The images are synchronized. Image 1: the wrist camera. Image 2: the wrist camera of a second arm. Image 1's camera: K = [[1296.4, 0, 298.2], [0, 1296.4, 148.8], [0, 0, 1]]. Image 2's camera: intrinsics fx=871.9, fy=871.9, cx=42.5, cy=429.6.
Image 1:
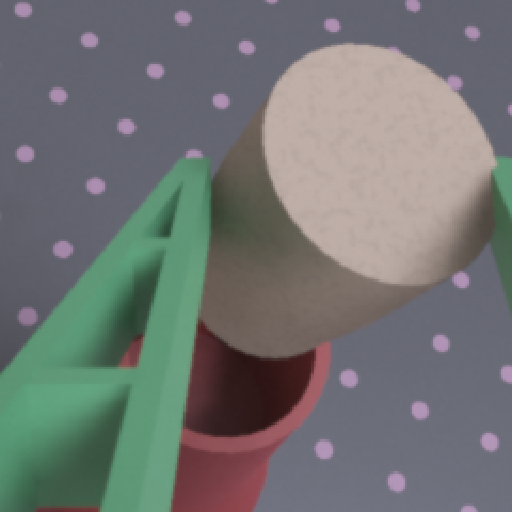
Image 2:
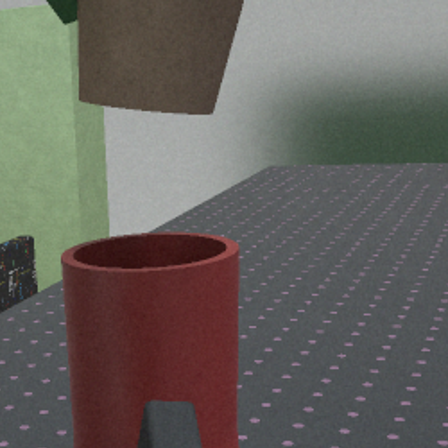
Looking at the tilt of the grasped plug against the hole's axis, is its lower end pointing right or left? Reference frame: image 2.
Left
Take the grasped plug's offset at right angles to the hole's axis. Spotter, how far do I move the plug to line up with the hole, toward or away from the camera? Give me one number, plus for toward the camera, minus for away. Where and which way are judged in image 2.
+1.2 mm
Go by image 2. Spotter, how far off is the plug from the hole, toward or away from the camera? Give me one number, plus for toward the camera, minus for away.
-1.2 mm
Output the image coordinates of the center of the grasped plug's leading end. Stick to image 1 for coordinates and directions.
(264, 271)
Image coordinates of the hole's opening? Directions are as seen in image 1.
(223, 342)
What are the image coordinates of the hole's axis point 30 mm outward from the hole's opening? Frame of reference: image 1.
(267, 271)
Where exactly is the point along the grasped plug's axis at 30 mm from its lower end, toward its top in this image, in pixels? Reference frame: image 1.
(358, 184)
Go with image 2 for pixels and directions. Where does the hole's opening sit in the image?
(148, 250)
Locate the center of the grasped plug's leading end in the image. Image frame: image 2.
(145, 106)
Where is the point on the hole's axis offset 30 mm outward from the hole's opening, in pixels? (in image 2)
(143, 90)
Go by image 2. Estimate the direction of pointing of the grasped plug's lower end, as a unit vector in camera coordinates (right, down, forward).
[-0.08, 0.91, 0.41]
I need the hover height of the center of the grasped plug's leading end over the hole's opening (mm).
27.1 mm
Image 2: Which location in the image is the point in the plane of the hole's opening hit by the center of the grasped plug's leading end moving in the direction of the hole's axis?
(150, 248)
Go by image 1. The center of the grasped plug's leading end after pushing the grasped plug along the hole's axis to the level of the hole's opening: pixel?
(224, 335)
